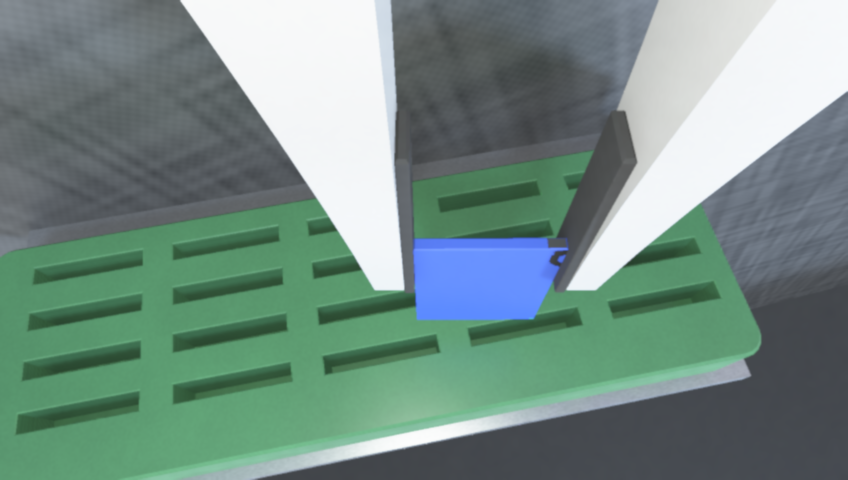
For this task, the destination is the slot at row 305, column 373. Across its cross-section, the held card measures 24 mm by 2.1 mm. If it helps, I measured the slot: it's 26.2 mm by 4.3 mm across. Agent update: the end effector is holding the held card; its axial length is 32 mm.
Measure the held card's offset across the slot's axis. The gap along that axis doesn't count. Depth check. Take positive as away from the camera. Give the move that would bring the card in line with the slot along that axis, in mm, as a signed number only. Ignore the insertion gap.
+7.6
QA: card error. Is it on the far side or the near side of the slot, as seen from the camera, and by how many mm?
Near side, 7.6 mm
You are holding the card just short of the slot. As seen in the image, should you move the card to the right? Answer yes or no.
No
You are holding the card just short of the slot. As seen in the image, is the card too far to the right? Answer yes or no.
Yes
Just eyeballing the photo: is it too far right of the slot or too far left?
It's too far right.
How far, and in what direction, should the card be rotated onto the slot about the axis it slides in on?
11 degrees counterclockwise
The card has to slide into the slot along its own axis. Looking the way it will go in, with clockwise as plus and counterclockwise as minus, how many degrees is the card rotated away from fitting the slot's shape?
+11°
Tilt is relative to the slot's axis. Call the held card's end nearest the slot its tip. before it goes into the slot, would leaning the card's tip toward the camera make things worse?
yes
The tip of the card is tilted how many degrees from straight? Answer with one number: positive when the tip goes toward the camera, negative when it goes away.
+3°
